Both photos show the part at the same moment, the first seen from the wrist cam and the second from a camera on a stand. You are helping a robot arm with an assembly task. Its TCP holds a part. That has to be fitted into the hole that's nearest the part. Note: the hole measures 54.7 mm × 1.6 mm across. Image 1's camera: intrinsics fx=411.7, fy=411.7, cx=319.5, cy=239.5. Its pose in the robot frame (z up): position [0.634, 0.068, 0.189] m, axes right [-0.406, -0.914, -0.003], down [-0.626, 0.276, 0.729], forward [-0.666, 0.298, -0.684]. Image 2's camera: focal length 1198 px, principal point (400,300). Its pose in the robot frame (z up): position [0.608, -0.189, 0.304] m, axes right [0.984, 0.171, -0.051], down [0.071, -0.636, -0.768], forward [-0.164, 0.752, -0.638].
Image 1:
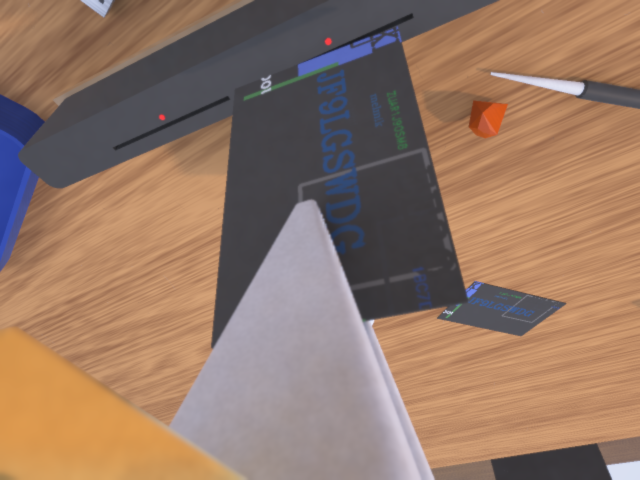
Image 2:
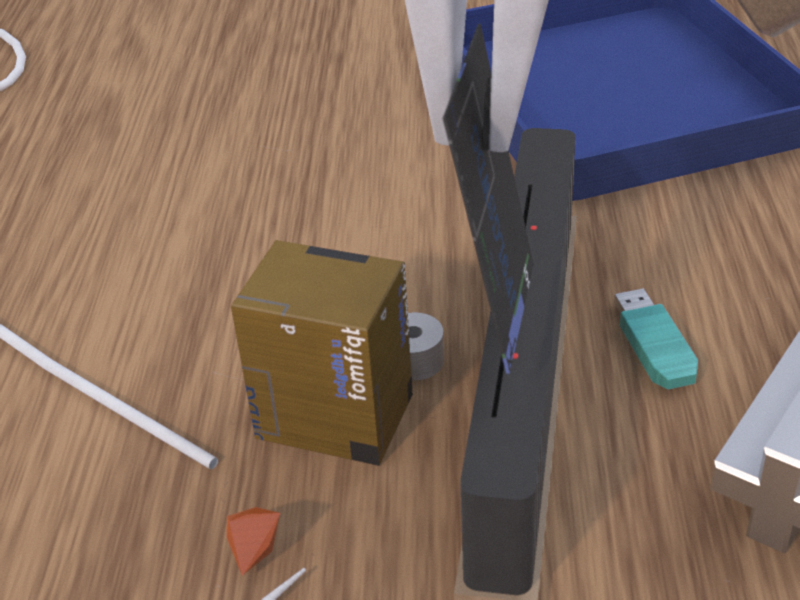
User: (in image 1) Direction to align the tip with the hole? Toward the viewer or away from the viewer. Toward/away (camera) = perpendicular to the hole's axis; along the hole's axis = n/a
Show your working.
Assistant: Image 1: tip at (311,60), hole at (332,51)
Image 2: tip at (520,316), hole at (503,355)
Let g be the gap along the axis, d the offset away from image 1's camera, and s the offset to the right in image 1
s ≈ -6.6 mm
In image 1 it looks 2.1 mm out along the axis: 0.38 g + 0.92 d + 0.05 s = 2.1
In image 2 it looks 12.1 mm out along the axis: 0.74 g + 0.33 d - 0.59 s = 12.1
Solving: g = 12.1 mm, d = -2.4 mm
Answer: away
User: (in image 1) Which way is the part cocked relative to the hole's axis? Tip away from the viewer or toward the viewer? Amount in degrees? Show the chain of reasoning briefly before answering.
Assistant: Tip at (311,60)
50 mm back along its center line: (319,186)
If it were straight, that would be at (308,155)
The difference has a component of 33.5 px away from the viewer
At about 3.43 px/mm, that's 33.5 / 3.43 = 9.8 mm
Its tail end leans asin(9.8 / 50) = 11° that way, so its tip points toward the viewer
Answer: 11° toward
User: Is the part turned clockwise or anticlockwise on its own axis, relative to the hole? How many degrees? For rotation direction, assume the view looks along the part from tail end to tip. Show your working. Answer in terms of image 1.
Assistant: Across its tip, its midline runs from (239,88) to (393,28)
Matched to the hole, that would run from (241,90) to (392,25)
So it's rolled about 2° clockwise
Answer: 2° clockwise
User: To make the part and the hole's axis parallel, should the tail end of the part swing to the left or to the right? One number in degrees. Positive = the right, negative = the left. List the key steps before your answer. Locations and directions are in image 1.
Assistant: Tip at (311,60)
50 mm back along its center line: (319,186)
If it were straight, that would be at (308,155)
The difference has a component of 10.5 px to the right
At about 4.25 px/mm, that's 10.5 / 4.25 = 2.5 mm
Its tail end leans asin(2.5 / 50) = 3° that way, so its tip points to the left
Answer: -3
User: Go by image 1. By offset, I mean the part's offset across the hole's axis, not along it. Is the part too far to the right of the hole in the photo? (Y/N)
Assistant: N
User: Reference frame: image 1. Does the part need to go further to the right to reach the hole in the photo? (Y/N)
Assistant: Y
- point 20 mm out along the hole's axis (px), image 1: (333,79)
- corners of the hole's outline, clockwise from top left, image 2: (509,301), (514,301), (496,415), (491,415)
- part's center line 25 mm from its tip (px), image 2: (505,251)
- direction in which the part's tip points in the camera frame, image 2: [0.24, 0.79, 0.57]
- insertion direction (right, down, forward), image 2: [0.05, 0.77, 0.64]
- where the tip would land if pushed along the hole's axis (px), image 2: (520,345)
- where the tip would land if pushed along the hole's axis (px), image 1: (312,44)
